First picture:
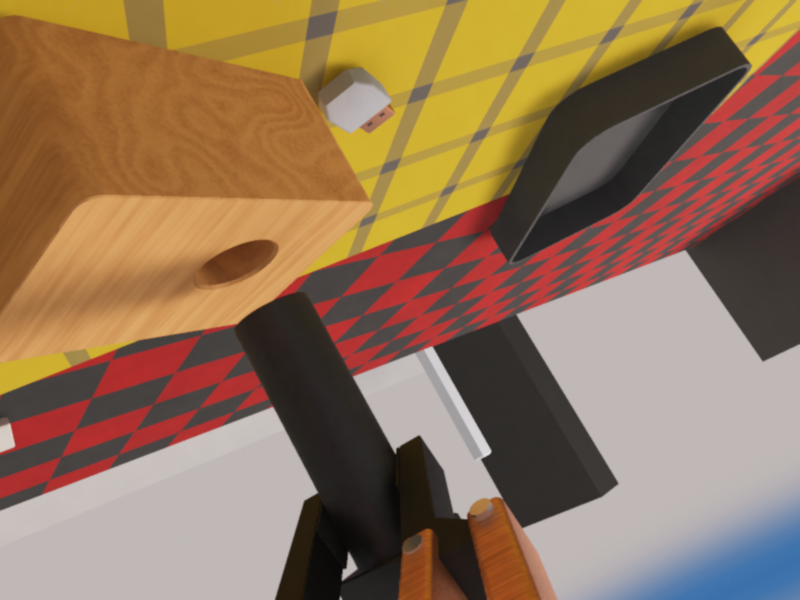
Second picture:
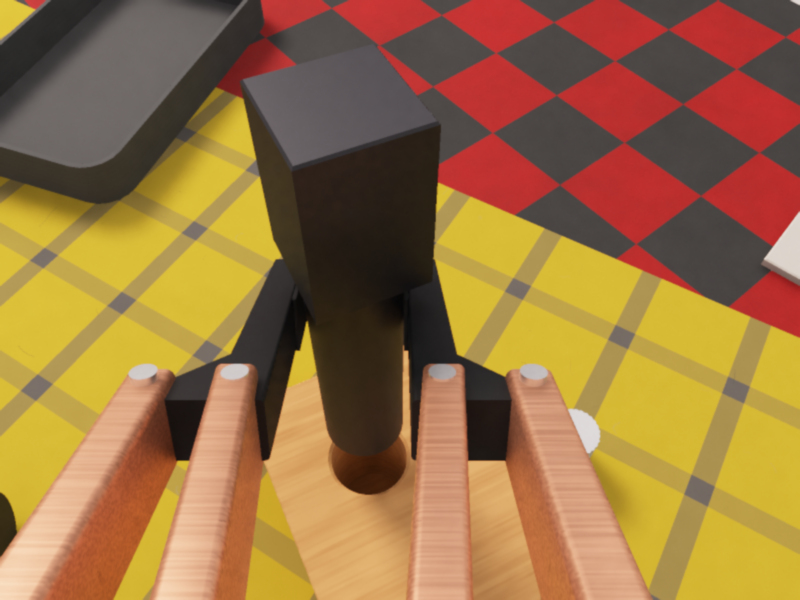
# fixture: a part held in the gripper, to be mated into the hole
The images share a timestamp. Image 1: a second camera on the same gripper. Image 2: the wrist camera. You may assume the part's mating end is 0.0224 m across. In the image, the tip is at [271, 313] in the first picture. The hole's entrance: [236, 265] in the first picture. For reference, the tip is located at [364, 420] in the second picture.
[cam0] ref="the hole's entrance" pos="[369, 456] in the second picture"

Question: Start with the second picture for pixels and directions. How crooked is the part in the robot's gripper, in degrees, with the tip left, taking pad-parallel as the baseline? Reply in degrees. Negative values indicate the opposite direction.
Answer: 0
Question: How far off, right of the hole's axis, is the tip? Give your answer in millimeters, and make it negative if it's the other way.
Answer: -0.5
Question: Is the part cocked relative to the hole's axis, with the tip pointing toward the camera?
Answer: yes
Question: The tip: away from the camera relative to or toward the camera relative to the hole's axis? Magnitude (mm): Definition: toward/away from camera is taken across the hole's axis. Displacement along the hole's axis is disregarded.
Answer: 5.0 mm away
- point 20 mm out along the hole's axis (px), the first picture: [268, 328]
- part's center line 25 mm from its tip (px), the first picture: [314, 392]
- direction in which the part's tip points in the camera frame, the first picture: [-0.49, -0.85, 0.19]
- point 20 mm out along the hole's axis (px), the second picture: [366, 429]
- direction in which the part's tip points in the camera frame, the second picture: [0.01, 0.62, 0.79]
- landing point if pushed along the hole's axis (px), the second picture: [366, 441]
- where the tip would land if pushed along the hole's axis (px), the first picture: [247, 266]
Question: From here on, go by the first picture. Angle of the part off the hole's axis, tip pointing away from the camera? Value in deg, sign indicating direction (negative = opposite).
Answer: -3
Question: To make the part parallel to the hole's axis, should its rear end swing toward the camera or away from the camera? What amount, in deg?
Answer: 3 deg toward
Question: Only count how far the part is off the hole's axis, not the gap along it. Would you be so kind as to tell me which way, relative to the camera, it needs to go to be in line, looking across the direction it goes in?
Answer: Toward the camera
